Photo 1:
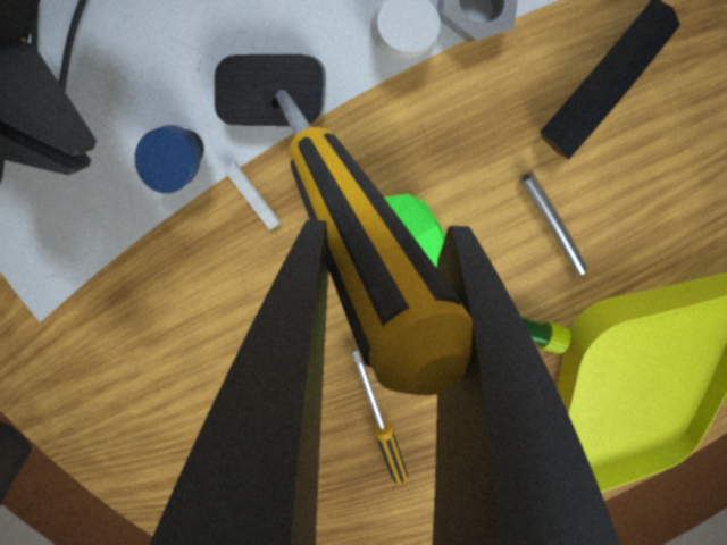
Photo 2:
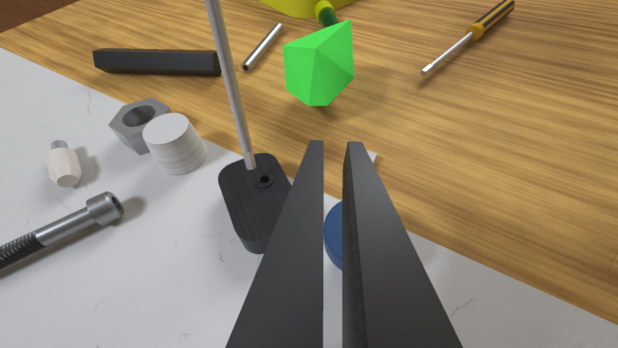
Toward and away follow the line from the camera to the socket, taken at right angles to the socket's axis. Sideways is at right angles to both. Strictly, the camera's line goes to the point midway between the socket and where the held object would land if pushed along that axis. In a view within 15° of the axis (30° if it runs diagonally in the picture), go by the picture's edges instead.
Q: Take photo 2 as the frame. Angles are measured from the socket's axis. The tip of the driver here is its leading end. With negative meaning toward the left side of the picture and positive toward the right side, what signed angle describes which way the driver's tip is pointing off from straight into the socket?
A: -5°
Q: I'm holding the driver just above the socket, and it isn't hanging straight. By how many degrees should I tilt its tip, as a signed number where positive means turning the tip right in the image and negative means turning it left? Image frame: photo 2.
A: 5°
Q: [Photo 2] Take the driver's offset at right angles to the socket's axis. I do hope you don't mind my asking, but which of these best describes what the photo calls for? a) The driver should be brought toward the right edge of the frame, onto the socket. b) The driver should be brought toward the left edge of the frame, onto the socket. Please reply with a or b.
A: a
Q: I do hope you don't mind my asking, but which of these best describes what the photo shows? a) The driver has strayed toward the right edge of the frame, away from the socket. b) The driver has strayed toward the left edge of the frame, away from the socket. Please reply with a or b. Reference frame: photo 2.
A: b
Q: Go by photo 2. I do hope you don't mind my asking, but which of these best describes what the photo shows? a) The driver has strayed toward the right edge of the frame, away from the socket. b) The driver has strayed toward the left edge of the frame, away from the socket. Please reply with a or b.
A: b
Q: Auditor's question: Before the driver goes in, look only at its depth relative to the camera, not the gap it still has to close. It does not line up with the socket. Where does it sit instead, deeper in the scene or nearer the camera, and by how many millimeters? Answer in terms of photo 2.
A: Deeper in the scene, 3.2 mm
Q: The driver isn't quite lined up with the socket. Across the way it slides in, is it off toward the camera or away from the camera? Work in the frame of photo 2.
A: away
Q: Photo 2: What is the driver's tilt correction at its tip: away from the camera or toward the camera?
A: The tip needs 17° away from the camera.
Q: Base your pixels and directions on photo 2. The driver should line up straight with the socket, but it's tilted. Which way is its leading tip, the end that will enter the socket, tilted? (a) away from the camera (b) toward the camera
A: b
